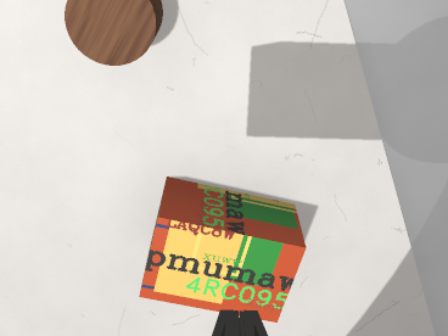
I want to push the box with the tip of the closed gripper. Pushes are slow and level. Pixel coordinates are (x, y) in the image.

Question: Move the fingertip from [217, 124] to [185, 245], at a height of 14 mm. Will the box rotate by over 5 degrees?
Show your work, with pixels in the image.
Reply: In the image, it goes mostly down.
The center of mass is at [220, 248]. Projected to the push's height, it's at [220, 240].
The push's line passes left of the center of mass.
Pushing down, left of the center of mass, turns it counterclockwise.
Answer: Yes
